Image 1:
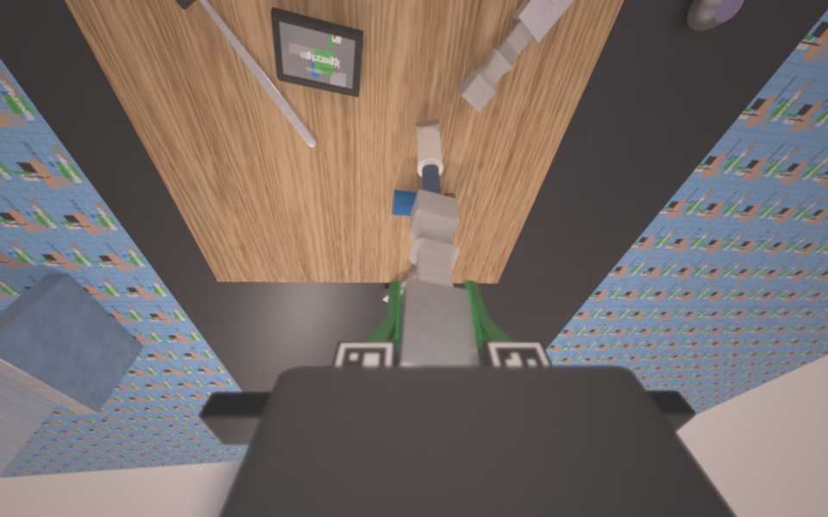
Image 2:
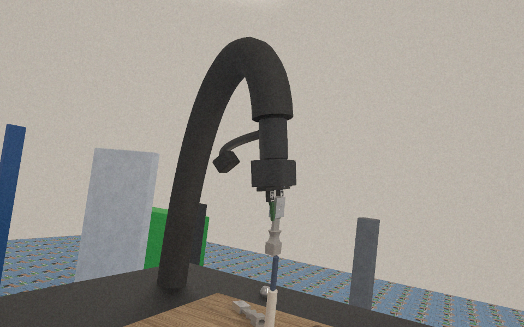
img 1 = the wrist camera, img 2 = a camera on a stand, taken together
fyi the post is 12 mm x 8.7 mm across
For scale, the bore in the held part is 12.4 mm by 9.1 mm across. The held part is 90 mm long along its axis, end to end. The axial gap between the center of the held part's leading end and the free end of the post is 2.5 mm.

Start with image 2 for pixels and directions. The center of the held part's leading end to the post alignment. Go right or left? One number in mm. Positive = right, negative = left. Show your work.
Leading end at (272, 253), post at (276, 255)
Gap along the axis ≈ 2.5 mm
Pushed straight on, it lands at (272, 255)
Its miss has a component of 3.6 px left
Scale that way ≈ 0.64 px/mm
Offset = 3.6 / 0.64 = 5.6 mm
So: 5.6

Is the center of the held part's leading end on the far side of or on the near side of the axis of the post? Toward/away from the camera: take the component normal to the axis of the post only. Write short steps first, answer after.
Image 2: leading end at (272, 253), post at (276, 255)
Image 1: leading end at (433, 207), post at (432, 214)
Let g be the gap along the axis, d the offset away from image 2's camera, and s the offset to the right in image 2
s ≈ -5.6 mm
In image 2 it looks 3.0 mm out along the axis: 0.96 g + 0.28 d = 3.0
In image 1 it looks 0.6 mm across the axis (right is positive): 0.97 d + 0.24 s = 0.6
Solving: g = 2.5 mm, d = 2.0 mm
So: far side

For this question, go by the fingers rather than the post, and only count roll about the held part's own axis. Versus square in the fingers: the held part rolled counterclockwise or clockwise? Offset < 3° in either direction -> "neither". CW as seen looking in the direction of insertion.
clockwise

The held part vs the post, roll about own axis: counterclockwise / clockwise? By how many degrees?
clockwise, 23°

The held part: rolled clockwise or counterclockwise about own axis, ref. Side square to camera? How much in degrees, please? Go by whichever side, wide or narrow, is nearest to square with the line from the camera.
Can't tell exactly from this view: somewhere between 51° clockwise and 16° clockwise. I'd look again from closer, or from another side.

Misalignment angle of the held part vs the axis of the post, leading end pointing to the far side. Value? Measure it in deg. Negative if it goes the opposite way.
1
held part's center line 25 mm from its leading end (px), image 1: (433, 237)
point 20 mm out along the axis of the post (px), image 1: (433, 237)
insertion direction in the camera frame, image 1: [0.02, -0.68, 0.73]
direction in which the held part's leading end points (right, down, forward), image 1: [0.05, -0.68, 0.73]
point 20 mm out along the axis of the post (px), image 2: (277, 243)
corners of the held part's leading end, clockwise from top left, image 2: (264, 253), (272, 250), (281, 253), (273, 256)
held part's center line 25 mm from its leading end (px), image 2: (274, 237)
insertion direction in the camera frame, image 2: [-0.10, 0.99, 0.04]
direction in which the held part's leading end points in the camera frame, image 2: [-0.09, 0.99, 0.06]
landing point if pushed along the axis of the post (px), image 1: (433, 205)

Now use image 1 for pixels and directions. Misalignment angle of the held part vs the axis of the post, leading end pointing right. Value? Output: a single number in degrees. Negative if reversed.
1
